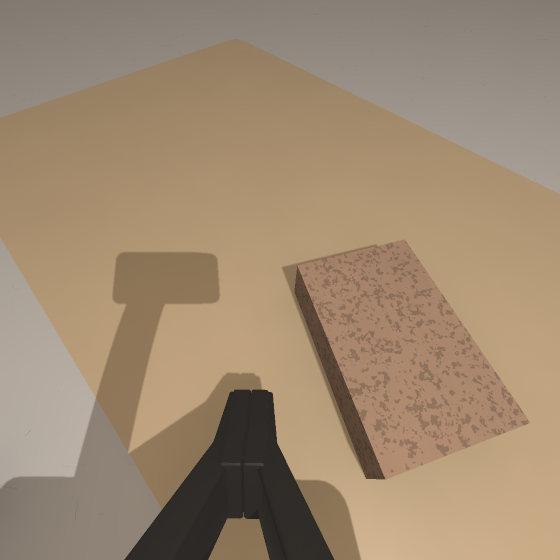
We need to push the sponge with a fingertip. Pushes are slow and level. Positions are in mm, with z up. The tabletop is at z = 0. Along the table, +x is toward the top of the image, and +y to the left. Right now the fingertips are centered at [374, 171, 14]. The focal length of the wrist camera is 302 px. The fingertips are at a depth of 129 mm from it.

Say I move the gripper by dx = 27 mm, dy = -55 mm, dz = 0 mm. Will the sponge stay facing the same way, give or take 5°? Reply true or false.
true

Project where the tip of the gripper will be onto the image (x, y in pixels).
[369, 352]

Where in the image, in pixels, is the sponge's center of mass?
[387, 343]

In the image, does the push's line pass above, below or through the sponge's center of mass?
Through it

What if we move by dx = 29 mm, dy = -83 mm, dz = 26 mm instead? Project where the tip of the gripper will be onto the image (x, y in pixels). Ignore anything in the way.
[454, 327]
